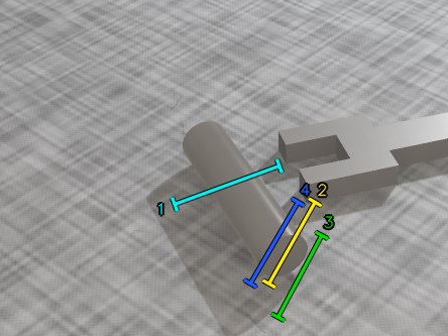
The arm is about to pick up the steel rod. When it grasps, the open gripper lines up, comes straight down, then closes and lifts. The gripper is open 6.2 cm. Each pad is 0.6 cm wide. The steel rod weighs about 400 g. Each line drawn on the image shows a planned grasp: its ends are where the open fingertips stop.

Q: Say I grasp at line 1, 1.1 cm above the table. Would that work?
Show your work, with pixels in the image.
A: Open fingertips: (174, 204) and (279, 165)
Way in: clear.
The fingers overlap it by 1.5 cm from their tips.
Width at the pads: 2.4 cm
Once gripped, the pads press on it head-on.
Weight: about 400 g
Center of mass: (241, 194), 1.3 cm horizontally from the middle of where it's gripped
The pads can hold that.
Answer: Yes.
